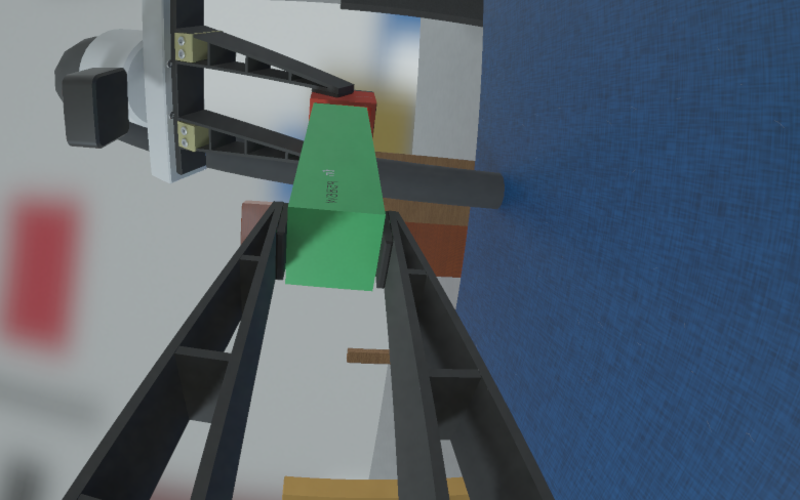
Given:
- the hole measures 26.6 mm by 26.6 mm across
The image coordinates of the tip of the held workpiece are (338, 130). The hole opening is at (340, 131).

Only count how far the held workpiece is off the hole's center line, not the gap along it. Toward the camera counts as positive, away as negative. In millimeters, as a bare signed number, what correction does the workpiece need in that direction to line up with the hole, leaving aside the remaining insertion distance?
-4.3
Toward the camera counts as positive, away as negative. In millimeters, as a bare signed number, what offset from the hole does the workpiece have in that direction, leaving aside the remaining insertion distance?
4.3
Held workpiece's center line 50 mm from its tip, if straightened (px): (336, 175)
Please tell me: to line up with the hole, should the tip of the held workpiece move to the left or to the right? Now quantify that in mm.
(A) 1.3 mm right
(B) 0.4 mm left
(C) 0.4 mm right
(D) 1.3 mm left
A
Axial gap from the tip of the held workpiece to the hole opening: 10.8 mm
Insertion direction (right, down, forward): [0.06, -0.48, 0.87]
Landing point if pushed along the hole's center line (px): (338, 123)
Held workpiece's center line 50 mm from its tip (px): (336, 175)
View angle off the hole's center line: 18°
